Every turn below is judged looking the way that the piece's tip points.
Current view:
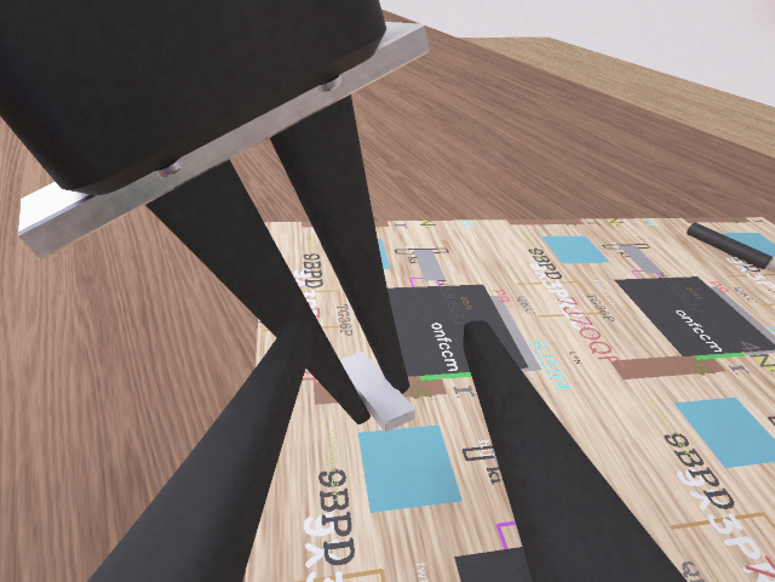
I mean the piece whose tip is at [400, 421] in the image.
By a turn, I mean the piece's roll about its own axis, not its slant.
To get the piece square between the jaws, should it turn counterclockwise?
no
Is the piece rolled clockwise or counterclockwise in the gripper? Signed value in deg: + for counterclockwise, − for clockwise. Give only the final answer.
20
